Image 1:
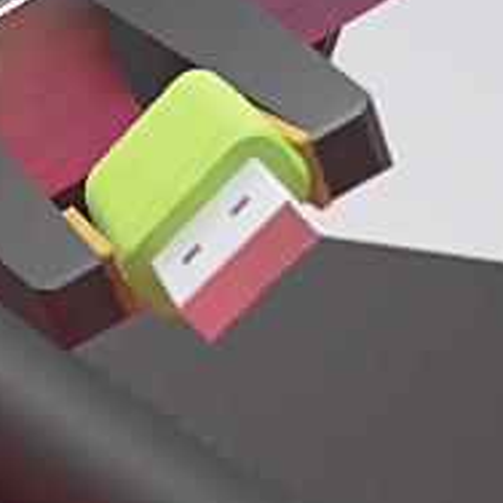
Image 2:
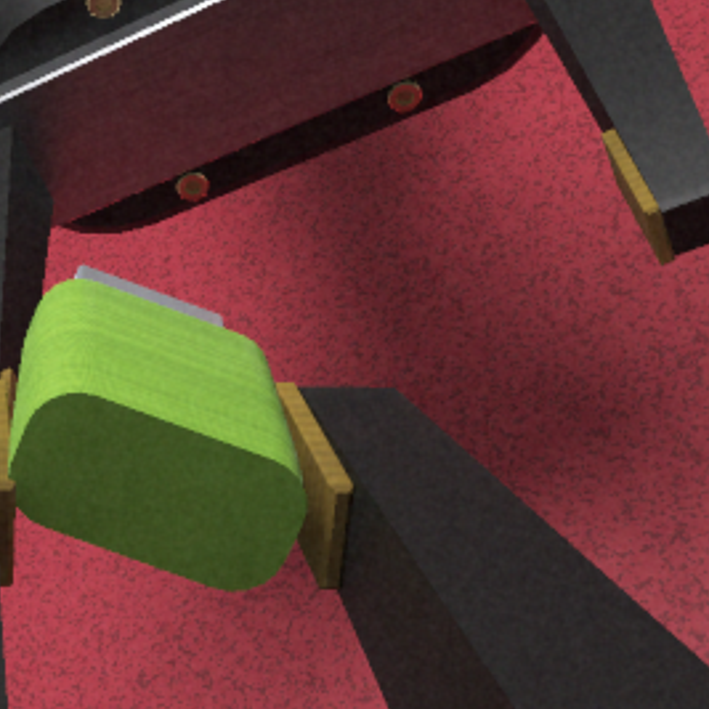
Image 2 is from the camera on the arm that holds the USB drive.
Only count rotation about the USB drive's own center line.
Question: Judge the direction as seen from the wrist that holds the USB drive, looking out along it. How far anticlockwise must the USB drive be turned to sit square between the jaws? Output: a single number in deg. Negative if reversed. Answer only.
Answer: 18.9
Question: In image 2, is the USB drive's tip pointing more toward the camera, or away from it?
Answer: Away
